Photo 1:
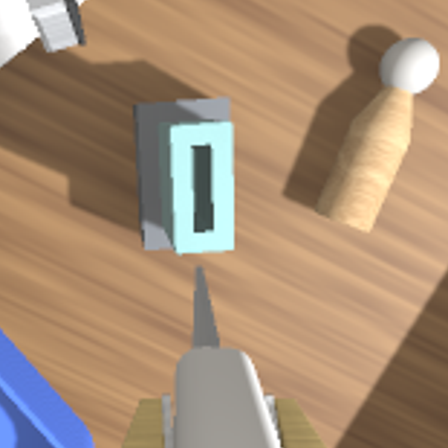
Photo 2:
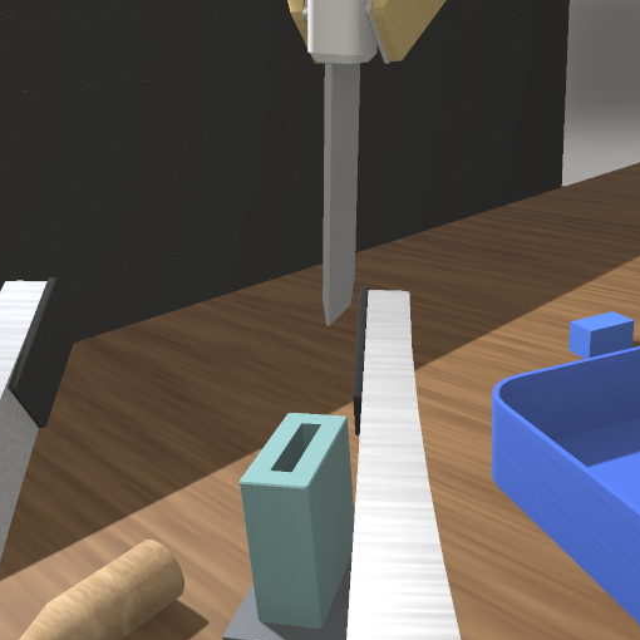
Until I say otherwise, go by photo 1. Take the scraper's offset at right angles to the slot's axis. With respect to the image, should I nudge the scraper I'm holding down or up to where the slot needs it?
up
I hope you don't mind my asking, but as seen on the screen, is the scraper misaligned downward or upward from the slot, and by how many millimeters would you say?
Downward, 25 mm
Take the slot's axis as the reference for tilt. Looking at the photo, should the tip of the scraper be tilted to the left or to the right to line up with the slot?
To the left.
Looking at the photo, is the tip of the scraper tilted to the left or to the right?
To the right.
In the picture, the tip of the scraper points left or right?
right
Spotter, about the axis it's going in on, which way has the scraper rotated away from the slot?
Clockwise
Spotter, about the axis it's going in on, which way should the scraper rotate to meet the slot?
Counterclockwise
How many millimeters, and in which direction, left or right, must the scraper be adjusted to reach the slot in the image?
5 mm, right
